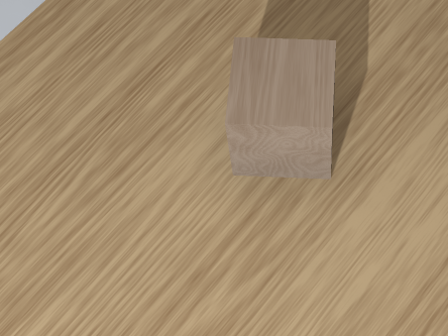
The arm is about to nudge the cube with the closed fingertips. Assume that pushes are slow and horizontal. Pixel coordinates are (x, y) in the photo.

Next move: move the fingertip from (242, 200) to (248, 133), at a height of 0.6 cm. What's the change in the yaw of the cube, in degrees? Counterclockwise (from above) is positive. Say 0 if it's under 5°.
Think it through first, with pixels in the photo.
In the photo, it goes mostly up.
The center of mass is at (283, 109). Projected to the push's height, it's at (284, 130).
The push's line passes left of the center of mass.
Pushing up, left of the center of mass, turns it clockwise.
Answer: -34
